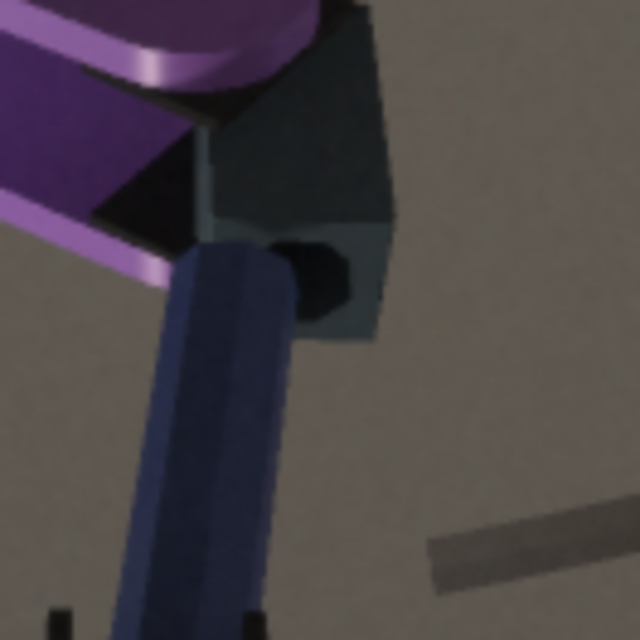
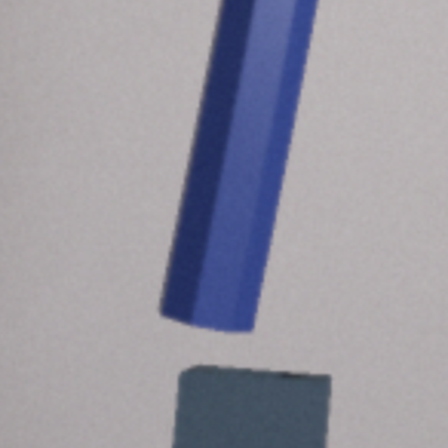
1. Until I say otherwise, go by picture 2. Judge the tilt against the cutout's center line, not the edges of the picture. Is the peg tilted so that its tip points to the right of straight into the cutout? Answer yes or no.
no
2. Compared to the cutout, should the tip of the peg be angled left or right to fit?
Right.
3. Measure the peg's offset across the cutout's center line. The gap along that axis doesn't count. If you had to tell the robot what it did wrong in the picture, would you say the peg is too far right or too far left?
I'd say it's too far left.
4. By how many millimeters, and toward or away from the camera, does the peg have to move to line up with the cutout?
5.5 mm away from the camera.
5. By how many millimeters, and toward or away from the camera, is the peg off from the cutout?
5.5 mm toward the camera.
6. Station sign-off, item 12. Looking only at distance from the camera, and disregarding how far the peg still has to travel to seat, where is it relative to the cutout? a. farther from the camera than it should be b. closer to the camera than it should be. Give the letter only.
b
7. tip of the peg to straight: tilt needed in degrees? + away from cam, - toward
-8°
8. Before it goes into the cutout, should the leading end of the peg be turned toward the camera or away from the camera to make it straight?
toward
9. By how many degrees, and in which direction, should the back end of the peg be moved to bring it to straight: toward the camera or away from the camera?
8°, away from the camera
